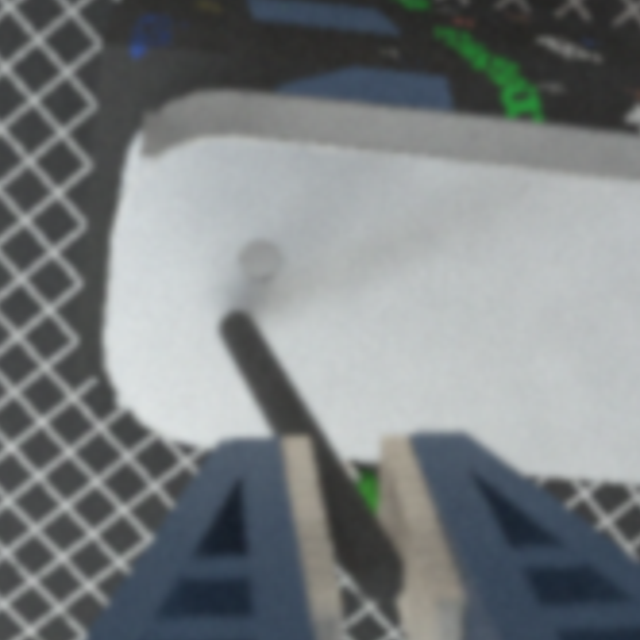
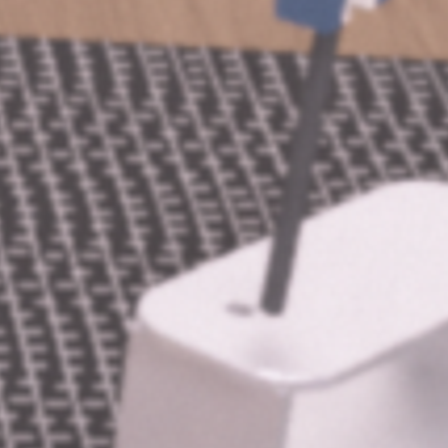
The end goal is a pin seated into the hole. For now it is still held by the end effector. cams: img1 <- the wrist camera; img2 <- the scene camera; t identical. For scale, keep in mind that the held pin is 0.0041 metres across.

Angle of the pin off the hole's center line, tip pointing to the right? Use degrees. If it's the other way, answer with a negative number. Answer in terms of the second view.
-2.9
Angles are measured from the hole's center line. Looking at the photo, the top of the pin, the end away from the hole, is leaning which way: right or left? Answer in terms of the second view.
right
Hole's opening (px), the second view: (239, 309)
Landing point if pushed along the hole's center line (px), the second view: (268, 329)
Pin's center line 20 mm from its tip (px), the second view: (295, 190)
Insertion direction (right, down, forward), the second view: [-0.05, 0.91, 0.40]
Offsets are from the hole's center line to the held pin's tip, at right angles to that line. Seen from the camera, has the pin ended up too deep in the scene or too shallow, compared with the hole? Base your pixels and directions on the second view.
Too shallow
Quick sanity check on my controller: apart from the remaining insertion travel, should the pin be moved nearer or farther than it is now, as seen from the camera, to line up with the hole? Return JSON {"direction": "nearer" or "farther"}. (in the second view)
{"direction": "farther"}
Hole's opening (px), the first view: (260, 261)
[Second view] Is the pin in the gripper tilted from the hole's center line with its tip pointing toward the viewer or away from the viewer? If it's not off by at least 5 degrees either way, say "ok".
Toward
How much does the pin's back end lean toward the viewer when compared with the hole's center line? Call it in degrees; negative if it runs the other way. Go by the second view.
-7.1
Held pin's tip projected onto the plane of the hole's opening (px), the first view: (235, 320)
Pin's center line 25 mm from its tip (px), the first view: (278, 399)
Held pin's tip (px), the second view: (270, 313)
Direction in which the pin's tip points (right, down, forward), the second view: [-0.13, 0.95, 0.30]
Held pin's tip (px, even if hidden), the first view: (235, 327)
